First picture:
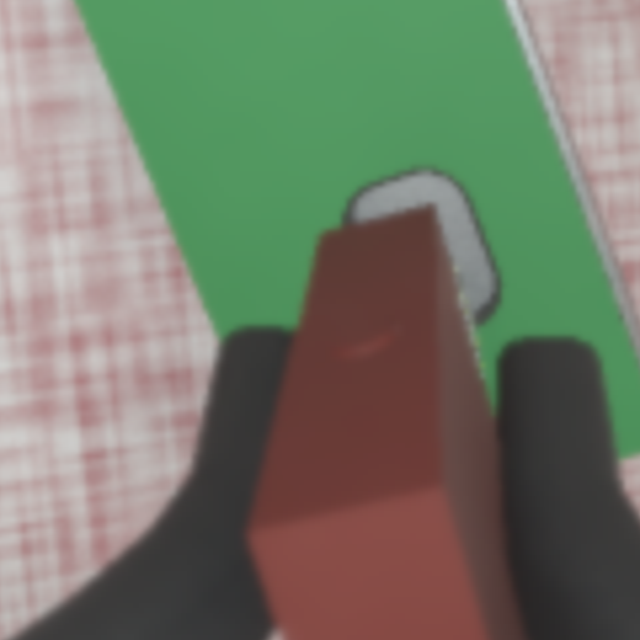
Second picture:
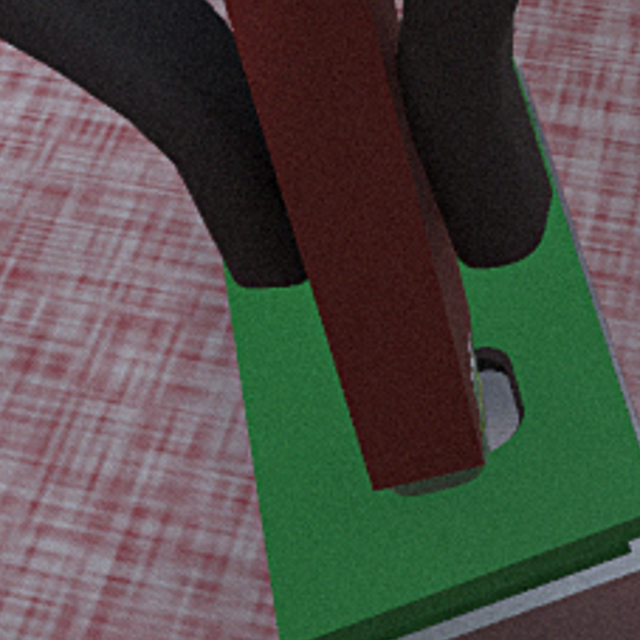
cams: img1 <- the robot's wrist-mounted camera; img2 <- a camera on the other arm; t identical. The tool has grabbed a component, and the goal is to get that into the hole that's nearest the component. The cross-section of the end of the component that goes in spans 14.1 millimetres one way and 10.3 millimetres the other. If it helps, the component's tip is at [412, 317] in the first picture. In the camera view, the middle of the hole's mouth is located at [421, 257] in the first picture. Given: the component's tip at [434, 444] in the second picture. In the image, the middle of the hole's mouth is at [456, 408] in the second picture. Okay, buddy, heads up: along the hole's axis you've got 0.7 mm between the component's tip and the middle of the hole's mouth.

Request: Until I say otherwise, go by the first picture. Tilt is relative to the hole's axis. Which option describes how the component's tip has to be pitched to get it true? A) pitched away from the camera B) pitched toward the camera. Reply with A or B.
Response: B

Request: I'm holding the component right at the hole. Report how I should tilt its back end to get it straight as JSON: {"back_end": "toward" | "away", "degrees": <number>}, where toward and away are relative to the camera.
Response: {"back_end": "away", "degrees": 4}

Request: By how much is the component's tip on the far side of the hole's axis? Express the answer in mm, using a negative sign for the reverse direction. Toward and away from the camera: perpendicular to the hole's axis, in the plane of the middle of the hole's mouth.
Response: +5.4
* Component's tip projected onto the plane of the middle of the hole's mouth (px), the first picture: [413, 314]

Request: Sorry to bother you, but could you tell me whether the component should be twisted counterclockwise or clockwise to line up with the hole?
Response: Counterclockwise

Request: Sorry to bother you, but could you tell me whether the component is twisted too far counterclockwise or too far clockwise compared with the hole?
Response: Clockwise
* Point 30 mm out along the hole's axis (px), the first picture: [374, 390]
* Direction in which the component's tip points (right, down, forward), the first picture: [0.06, -0.22, 0.97]
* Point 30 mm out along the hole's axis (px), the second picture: [352, 170]

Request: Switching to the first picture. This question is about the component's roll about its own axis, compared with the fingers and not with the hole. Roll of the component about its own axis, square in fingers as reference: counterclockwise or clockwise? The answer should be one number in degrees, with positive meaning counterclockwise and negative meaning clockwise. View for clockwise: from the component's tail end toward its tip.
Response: +17
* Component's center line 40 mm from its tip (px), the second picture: [340, 95]
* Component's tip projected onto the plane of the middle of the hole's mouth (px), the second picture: [437, 450]
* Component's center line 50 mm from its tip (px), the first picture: [406, 585]

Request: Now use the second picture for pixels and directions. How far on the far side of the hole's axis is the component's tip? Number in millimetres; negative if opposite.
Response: -4.5
